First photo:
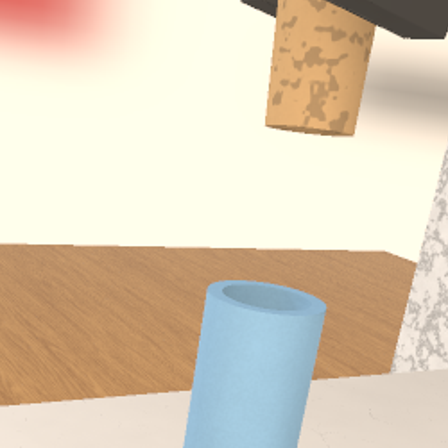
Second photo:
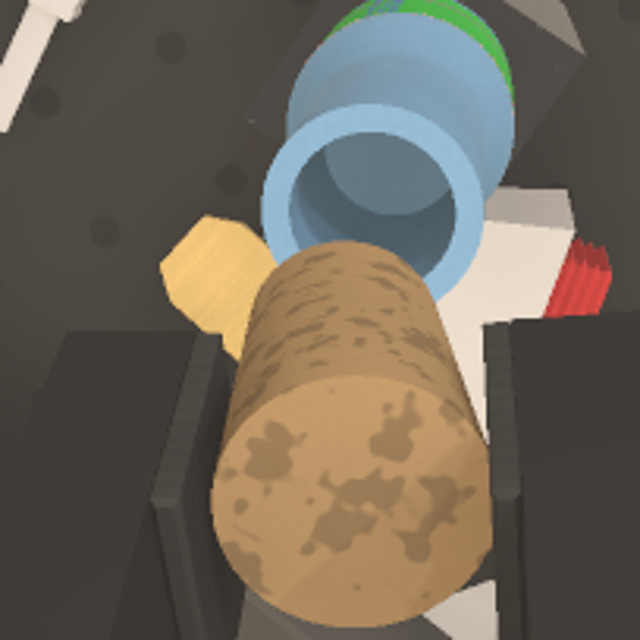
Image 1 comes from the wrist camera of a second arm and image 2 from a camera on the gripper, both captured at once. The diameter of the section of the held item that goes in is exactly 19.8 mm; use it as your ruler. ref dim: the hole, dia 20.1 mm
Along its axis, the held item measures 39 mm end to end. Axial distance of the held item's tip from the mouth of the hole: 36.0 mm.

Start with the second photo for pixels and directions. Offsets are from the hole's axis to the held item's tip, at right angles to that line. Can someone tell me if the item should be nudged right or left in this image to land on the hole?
It should be nudged left.
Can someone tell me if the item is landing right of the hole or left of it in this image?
It's landing right of it.
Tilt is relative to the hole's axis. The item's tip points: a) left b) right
a
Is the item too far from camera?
Yes
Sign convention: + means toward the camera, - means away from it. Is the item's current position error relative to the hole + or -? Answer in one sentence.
The error is -.
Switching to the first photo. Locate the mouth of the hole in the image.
(266, 296)
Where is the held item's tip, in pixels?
(309, 130)
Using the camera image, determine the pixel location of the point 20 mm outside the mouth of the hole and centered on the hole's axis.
(283, 207)
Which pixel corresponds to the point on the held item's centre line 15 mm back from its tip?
(320, 53)
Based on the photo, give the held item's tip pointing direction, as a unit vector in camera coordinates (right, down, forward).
[-0.12, 0.96, 0.27]
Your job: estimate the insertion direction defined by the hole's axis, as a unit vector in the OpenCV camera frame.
[-0.14, 0.92, 0.38]
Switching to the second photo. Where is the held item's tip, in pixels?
(344, 331)
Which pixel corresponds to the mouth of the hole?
(372, 213)
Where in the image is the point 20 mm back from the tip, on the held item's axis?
(349, 410)
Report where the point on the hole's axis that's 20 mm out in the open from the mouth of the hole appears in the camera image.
(357, 259)
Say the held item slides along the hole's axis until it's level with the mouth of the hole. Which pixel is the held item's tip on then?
(373, 235)
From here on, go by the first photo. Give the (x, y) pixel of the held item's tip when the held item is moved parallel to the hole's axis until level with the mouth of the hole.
(278, 297)
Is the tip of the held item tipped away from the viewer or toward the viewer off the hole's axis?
Toward
